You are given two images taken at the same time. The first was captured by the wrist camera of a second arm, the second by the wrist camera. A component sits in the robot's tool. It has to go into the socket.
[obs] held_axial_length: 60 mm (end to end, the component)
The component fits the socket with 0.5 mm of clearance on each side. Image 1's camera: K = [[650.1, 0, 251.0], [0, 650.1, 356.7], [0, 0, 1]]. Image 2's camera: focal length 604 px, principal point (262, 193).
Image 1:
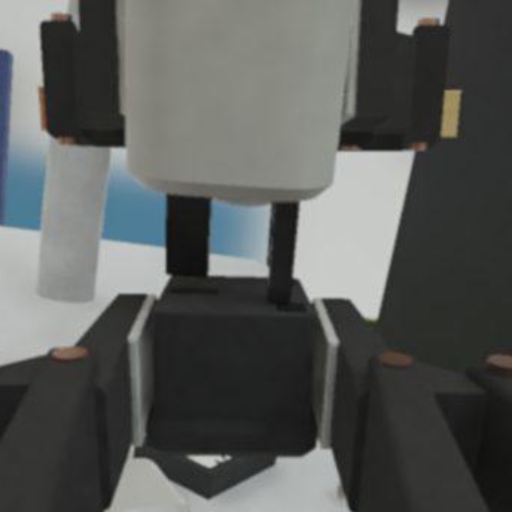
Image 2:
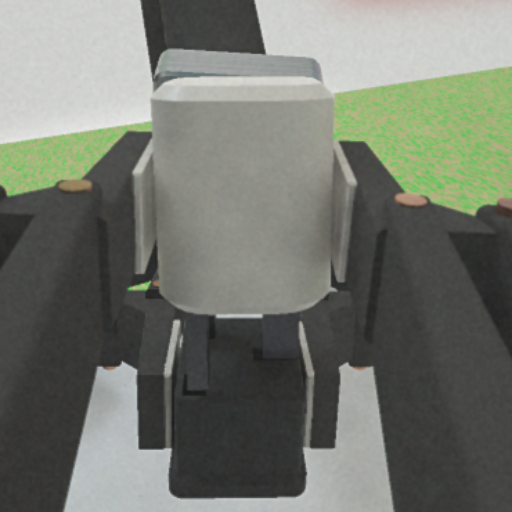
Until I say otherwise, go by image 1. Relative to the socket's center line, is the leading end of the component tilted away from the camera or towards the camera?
away

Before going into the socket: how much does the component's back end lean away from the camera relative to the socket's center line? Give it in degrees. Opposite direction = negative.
-6

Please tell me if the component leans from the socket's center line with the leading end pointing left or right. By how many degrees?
left, 2°

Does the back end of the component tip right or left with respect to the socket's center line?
right

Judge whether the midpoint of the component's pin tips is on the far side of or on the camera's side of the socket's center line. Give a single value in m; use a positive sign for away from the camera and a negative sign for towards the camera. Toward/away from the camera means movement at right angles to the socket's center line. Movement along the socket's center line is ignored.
0.0037

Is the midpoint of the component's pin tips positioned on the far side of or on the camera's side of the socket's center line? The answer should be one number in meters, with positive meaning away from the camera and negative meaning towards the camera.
0.0037

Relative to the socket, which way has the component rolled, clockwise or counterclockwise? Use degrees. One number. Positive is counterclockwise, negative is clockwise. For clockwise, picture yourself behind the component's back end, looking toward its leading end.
-2

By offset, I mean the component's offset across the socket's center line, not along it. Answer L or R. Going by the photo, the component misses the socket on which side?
L

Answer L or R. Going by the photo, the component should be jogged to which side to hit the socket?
R
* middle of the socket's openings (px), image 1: (234, 292)
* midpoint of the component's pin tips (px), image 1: (227, 277)
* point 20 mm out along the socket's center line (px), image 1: (237, 179)
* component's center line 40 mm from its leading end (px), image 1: (239, 42)
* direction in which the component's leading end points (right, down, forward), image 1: [-0.07, 0.91, 0.41]
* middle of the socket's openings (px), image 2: (239, 354)
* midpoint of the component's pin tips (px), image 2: (246, 356)
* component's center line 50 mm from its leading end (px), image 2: (243, 130)
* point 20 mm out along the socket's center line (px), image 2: (241, 275)
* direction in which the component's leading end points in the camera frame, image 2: [0.01, 0.97, 0.23]
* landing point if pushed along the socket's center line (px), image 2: (246, 364)
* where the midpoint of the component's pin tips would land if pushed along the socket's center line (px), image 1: (226, 287)

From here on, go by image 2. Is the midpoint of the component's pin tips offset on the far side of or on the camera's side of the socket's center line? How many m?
camera's side, 0.0037 m

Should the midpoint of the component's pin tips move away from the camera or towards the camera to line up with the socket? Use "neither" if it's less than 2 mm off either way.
away

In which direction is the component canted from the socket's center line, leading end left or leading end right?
right

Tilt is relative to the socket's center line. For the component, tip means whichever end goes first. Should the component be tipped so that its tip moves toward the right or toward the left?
Its tip should move toward the left.
